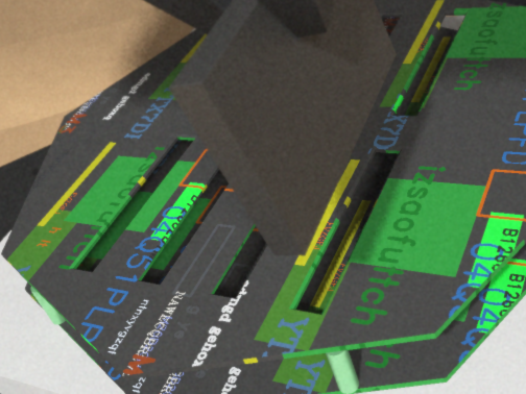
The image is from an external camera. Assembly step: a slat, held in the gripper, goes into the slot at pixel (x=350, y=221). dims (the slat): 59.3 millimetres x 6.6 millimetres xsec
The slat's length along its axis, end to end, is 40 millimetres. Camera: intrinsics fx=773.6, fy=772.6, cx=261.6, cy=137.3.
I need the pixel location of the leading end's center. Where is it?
(342, 144)
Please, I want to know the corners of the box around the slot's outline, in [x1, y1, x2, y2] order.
[292, 147, 399, 312]
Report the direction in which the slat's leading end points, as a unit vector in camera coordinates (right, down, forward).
[0.42, 0.74, 0.52]
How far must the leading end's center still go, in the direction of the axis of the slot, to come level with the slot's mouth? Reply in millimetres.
42.7 mm
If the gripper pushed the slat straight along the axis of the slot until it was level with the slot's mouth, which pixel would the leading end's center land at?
(382, 285)
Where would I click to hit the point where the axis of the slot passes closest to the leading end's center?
(310, 88)
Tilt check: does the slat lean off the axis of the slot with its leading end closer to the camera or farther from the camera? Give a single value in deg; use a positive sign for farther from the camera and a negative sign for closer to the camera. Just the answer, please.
-1
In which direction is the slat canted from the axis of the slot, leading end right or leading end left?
Right
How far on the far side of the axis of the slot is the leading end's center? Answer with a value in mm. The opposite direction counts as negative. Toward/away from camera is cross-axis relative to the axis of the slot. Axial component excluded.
-24.5
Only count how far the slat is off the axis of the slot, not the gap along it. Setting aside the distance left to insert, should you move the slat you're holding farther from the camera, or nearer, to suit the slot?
Farther
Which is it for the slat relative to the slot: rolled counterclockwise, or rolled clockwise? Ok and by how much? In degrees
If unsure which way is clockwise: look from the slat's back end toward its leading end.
Counterclockwise, 1 degree
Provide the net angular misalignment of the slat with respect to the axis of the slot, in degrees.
9 degrees
